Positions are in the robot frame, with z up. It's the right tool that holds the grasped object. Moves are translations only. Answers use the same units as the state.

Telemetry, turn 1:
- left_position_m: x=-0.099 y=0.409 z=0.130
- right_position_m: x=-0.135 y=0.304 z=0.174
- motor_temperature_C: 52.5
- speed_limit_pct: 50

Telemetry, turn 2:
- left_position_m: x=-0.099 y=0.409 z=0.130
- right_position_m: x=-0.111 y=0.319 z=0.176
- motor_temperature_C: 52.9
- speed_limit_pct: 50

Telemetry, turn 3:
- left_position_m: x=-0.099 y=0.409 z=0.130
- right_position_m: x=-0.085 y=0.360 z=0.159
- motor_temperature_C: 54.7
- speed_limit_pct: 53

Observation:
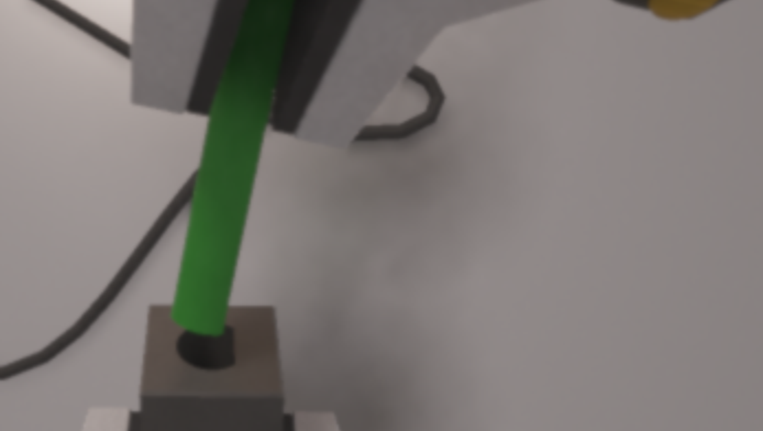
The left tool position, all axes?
x=-0.099 y=0.409 z=0.130

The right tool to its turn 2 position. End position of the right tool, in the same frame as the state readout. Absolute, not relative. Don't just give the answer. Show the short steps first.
Now at x=-0.085 y=0.360 z=0.159
Move by x=-0.026 y=-0.041 z=0.017
x: -0.085 - 0.026 = -0.111
y: 0.360 - 0.041 = 0.319
z: 0.159 + 0.017 = 0.176
Final answer: x=-0.111 y=0.319 z=0.176
